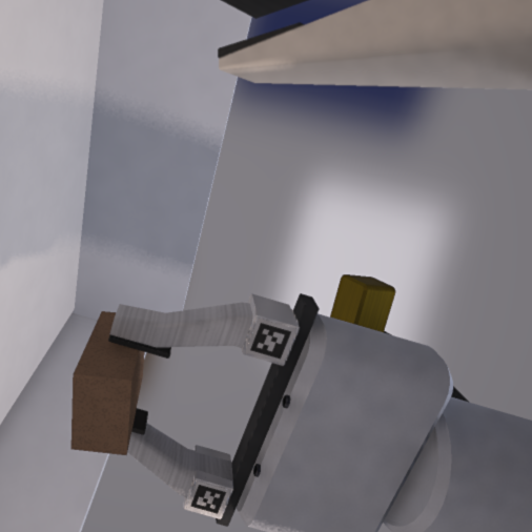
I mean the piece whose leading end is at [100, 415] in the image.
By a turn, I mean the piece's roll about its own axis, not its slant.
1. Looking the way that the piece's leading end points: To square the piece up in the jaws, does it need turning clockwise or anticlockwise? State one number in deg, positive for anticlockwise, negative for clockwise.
11
